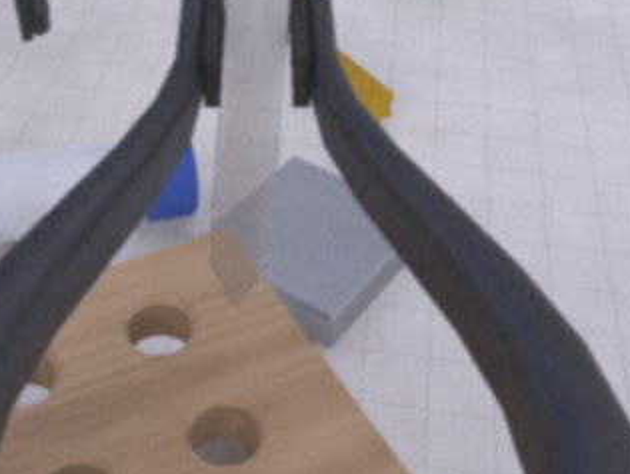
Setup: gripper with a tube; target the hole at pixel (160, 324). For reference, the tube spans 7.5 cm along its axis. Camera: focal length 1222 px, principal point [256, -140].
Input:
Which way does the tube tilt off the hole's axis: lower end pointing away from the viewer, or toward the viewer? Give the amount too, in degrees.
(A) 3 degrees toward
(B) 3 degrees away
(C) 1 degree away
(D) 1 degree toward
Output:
A

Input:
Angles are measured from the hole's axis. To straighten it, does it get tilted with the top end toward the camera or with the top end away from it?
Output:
Top toward

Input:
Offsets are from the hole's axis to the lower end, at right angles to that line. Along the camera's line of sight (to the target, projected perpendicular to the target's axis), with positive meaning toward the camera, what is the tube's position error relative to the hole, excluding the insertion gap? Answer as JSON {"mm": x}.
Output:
{"mm": 4.8}

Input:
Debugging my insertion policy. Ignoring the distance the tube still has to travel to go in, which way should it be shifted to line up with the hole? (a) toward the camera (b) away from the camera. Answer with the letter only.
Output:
b

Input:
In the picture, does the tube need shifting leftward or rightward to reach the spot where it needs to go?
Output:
It needs shifting leftward.

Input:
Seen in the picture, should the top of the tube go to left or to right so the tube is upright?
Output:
left

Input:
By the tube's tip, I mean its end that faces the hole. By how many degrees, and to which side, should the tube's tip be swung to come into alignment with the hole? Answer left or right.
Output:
2 degrees, right
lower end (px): [235, 300]
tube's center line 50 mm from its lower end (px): [256, 19]
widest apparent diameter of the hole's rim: 67 px
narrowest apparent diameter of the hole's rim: 50 px
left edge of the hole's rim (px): [126, 324]
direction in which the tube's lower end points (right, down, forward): [-0.07, 0.93, 0.35]
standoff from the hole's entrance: 9.5 mm
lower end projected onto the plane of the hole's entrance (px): [233, 346]
